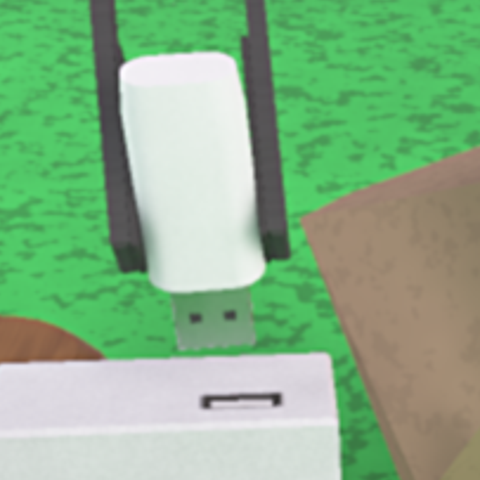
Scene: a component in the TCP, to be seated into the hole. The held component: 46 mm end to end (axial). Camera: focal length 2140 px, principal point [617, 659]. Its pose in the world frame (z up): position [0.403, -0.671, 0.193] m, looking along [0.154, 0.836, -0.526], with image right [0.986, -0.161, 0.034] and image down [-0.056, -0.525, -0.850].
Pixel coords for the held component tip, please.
[217, 339]

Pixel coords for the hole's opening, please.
[241, 400]

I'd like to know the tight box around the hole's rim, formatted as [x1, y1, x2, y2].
[201, 392, 282, 409]

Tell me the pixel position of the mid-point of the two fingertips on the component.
[203, 254]

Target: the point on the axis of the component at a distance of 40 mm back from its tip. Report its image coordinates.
[183, 108]

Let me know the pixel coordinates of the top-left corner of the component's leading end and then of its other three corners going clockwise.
[178, 335], [254, 328], [255, 344], [178, 350]

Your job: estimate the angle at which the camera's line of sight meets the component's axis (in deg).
57 deg

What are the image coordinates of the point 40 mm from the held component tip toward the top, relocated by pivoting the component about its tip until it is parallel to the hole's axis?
[199, 90]

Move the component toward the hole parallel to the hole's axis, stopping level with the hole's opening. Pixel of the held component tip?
[220, 393]

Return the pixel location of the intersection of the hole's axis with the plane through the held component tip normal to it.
[238, 347]

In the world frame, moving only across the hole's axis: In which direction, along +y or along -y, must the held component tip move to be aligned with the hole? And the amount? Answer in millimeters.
-y, 3.3 mm

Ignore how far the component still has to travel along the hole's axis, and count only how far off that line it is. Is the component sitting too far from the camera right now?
Yes

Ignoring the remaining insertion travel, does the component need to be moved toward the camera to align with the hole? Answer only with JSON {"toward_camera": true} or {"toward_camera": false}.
{"toward_camera": true}

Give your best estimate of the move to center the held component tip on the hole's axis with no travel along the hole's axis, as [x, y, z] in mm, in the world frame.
[3.3, -3.3, 0.0]

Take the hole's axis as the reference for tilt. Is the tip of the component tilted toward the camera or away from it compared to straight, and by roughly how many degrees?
Away from the camera, 10°

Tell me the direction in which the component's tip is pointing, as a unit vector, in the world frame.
[0.06, 0.17, -0.98]

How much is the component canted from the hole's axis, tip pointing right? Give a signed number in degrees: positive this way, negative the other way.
4

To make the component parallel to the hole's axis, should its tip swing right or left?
left
